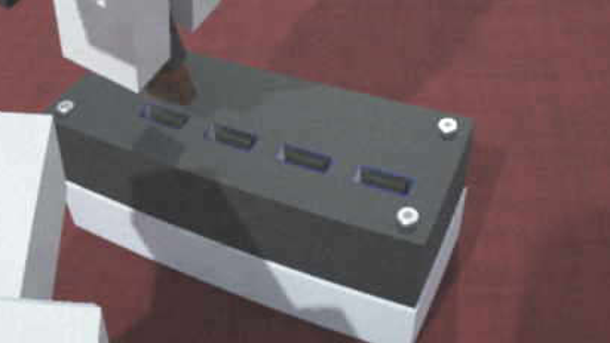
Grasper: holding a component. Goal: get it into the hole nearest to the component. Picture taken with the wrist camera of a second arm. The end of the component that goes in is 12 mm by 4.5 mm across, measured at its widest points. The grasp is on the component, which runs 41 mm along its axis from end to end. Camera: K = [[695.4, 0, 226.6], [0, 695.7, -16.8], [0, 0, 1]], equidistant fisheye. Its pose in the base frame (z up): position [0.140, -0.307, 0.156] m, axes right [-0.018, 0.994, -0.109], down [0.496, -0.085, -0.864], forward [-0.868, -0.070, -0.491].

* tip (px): (173, 97)
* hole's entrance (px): (164, 116)
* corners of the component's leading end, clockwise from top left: (159, 88), (197, 94), (188, 106), (150, 100)
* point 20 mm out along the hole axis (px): (150, 52)
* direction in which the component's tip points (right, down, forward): [0.30, 0.82, 0.50]
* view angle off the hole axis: 51°
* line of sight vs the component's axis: 53°
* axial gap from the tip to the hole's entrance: 5.4 mm
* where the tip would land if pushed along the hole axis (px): (177, 113)

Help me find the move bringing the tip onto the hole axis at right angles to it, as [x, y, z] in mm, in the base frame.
[0.8, -3.2, 0.0]

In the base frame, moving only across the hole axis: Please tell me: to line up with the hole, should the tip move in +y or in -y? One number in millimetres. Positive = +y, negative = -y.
-3.2

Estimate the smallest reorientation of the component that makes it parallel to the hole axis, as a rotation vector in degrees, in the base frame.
[-11, -2, 0]

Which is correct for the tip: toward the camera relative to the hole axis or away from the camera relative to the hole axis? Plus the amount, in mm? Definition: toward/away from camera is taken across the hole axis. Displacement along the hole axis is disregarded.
0.1 mm away

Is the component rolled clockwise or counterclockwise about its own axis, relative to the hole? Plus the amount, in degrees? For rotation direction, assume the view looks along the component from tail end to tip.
0°
